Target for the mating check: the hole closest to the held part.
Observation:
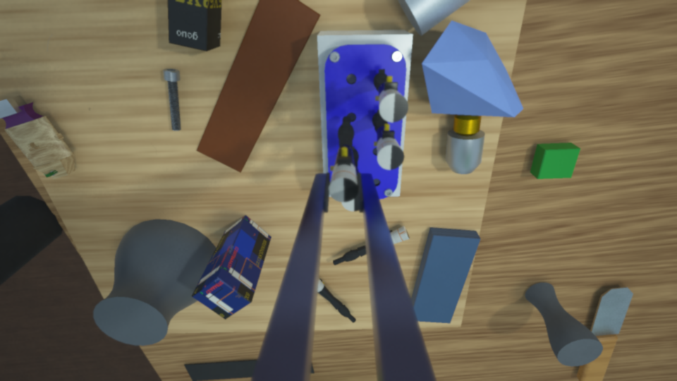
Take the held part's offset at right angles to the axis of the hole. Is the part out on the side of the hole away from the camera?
No

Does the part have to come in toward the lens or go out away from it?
out

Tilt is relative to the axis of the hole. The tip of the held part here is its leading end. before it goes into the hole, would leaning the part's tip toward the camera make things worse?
yes

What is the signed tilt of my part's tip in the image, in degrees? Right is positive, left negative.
2°

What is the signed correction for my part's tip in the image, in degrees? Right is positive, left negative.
-2°

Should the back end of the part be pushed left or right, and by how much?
Right, 2°

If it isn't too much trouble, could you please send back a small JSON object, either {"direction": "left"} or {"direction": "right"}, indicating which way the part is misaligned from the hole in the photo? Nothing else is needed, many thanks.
{"direction": "left"}

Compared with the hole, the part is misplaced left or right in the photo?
Left

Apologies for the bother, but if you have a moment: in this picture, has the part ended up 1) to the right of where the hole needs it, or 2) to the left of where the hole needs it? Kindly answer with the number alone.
2
